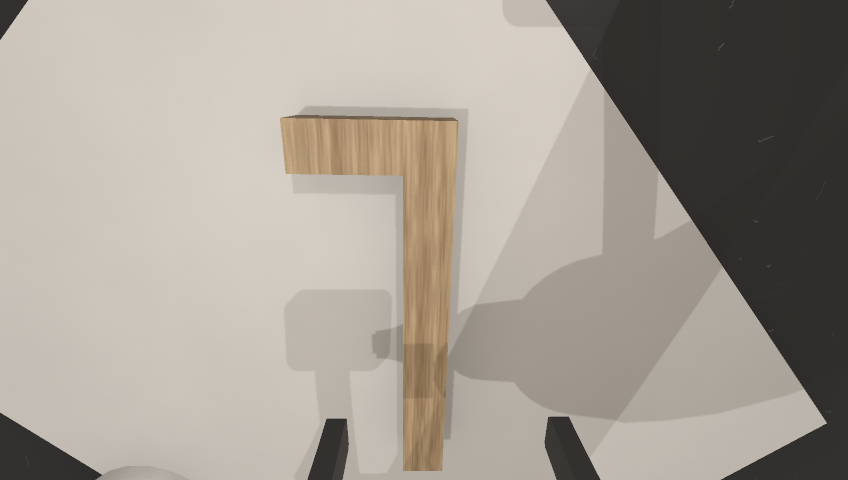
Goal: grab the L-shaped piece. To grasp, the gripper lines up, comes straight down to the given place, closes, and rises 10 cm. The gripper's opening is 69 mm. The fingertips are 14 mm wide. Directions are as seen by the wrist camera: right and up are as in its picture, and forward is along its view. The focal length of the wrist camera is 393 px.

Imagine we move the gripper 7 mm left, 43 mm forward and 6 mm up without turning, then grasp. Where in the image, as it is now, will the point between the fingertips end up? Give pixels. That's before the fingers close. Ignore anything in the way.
[425, 370]

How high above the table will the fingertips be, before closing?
7 mm

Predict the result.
It's held firmly, and lifts cleanly.

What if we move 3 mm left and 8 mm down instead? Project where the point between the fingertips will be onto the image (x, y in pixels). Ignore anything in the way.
[440, 452]

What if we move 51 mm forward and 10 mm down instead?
[441, 400]

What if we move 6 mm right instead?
[466, 431]

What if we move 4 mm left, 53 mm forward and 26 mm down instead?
[432, 431]

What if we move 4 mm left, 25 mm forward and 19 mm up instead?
[433, 354]

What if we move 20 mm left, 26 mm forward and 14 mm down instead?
[395, 434]

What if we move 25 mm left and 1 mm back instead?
[376, 431]
